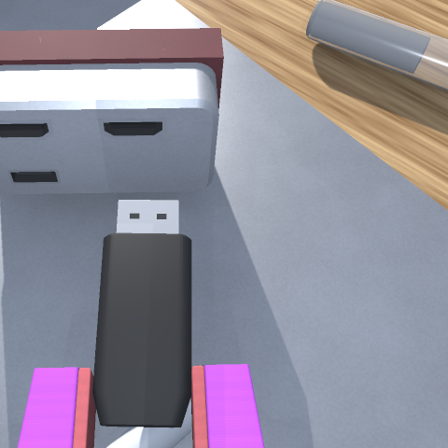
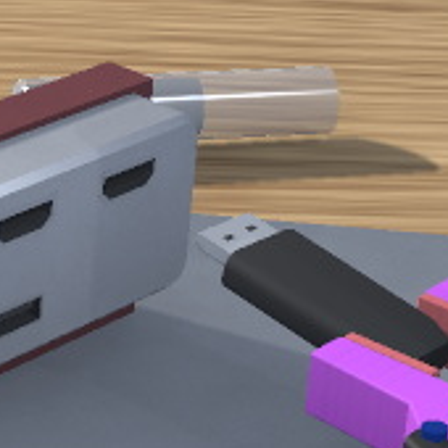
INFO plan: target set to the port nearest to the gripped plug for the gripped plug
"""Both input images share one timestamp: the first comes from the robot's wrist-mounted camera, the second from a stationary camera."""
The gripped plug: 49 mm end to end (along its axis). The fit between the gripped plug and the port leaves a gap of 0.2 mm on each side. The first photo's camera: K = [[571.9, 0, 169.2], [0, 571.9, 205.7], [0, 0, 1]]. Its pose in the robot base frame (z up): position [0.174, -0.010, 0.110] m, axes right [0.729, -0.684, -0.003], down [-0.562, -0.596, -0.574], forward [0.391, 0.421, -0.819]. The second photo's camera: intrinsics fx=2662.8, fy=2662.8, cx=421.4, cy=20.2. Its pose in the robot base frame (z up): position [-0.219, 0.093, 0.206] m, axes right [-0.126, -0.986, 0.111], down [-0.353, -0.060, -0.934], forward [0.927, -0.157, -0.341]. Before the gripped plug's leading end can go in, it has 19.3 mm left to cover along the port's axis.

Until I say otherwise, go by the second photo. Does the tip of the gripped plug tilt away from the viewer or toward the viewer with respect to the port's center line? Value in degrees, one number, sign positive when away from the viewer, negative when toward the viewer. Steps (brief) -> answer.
If it were straight, the gripped plug would be seen about 57° from end-on
It's seen about 61° from end-on
Its tail end leans 61 - 57 = 4° away from the viewer, so its tip points toward the viewer
Answer: -4
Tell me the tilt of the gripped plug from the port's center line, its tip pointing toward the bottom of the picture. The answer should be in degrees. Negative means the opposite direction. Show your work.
Tip at x=220, y=231
30 mm back along its center line: x=343, y=312
If it were straight, that would be at x=352, y=286
The difference has a component of 27.5 px toward the bottom of the picture
At about 5.68 px/mm, that's 27.5 / 5.68 = 4.8 mm
Its tail end leans asin(4.8 / 30) = 9° that way, so its tip points toward the top of the picture
Answer: -9
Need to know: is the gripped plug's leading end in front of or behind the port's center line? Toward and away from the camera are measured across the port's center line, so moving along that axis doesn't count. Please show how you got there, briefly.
The second photo: tip at x=220, y=231, port at x=128, y=180
The first photo: tip at x=149, y=203, port at x=133, y=128
Let g be the gap along the axis, d the offset away from the second photo's camera, and s the offset downward in the second photo
s ≈ 2.3 mm
In the second photo it looks 19.1 mm out along the axis: 0.82 g + 0.57 d = 19.1
In the first photo it looks 4.1 mm across the axis (right is positive): 0.9 d - 0.43 s = 4.1
Solving: g = 19.4 mm, d = 5.7 mm
Answer: Behind
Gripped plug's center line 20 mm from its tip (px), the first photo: x=146, y=285
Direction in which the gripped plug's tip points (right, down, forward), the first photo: [0.02, -0.90, 0.43]
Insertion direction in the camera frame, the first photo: [-0.02, -0.82, 0.57]
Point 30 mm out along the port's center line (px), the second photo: x=255, y=232
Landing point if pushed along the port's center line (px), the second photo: x=140, y=198
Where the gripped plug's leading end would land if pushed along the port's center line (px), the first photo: x=149, y=141
